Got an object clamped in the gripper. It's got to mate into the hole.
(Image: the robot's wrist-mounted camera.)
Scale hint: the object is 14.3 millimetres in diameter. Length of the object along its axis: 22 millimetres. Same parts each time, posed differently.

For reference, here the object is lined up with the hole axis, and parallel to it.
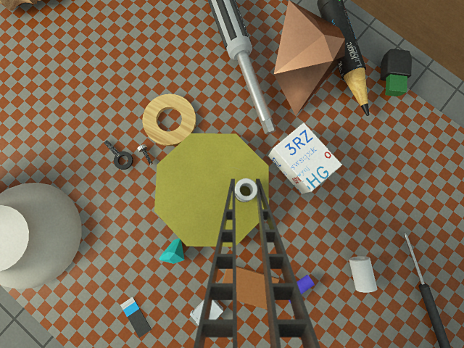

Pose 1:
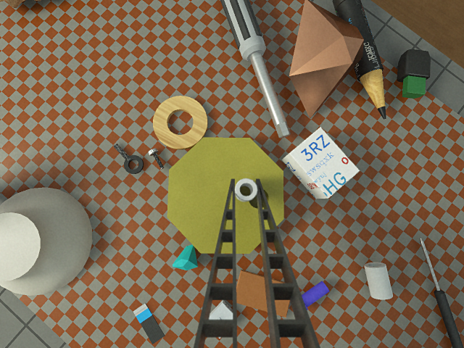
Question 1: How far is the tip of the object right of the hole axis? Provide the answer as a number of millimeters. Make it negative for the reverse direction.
-10.2

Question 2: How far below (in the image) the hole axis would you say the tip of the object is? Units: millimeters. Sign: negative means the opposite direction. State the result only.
-4.5
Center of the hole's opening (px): (258, 198)
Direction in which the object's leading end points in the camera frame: [0.00, 0.14, 0.99]

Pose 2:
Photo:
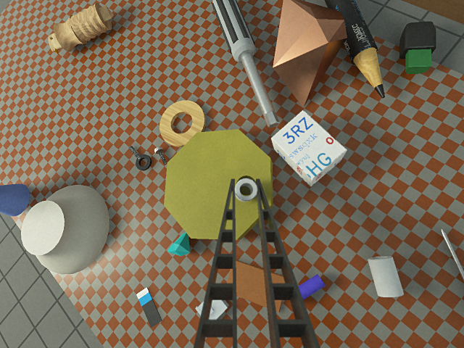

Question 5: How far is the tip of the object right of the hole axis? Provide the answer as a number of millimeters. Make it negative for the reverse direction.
-0.3

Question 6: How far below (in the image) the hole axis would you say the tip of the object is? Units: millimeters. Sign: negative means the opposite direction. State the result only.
5.5
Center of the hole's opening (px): (245, 185)
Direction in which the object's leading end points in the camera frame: [0.00, 0.14, 0.99]

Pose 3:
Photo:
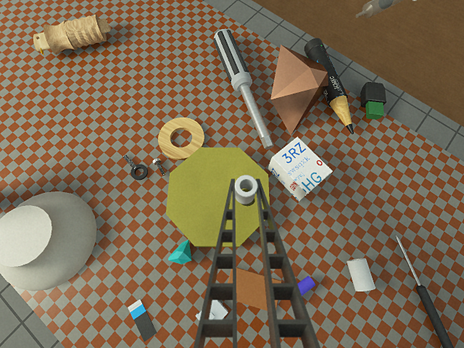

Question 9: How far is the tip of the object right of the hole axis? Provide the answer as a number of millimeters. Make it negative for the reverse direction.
-3.4

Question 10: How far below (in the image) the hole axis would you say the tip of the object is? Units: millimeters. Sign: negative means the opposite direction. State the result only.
4.8
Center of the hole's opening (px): (247, 197)
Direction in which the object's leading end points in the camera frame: [0.00, 0.32, 0.95]

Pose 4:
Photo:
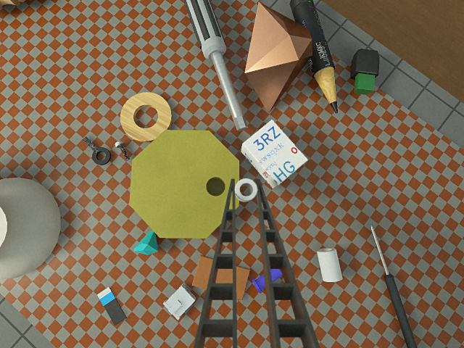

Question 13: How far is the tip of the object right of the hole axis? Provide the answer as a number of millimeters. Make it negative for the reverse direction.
21.6

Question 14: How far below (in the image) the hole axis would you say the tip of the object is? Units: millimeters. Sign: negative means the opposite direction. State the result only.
5.0
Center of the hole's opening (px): (215, 186)
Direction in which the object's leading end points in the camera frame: [0.00, 0.14, 0.99]

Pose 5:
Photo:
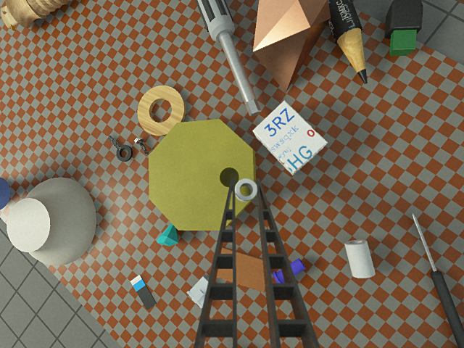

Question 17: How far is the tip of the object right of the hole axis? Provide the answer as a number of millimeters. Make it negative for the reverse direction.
12.0

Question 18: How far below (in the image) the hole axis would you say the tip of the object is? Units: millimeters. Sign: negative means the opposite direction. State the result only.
10.7
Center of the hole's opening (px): (229, 177)
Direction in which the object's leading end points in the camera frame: [0.00, 0.14, 0.99]

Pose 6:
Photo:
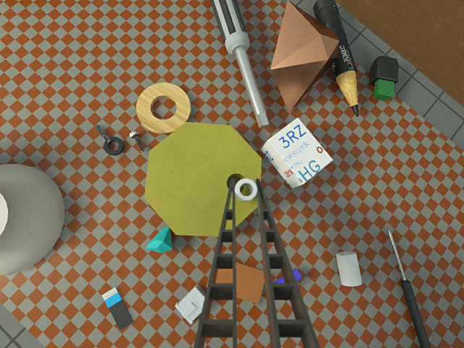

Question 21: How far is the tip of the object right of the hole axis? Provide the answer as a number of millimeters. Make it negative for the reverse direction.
5.3

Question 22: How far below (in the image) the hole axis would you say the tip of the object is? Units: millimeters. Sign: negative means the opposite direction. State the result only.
6.9
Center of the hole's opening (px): (236, 183)
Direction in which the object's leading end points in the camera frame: [0.00, 0.14, 0.99]
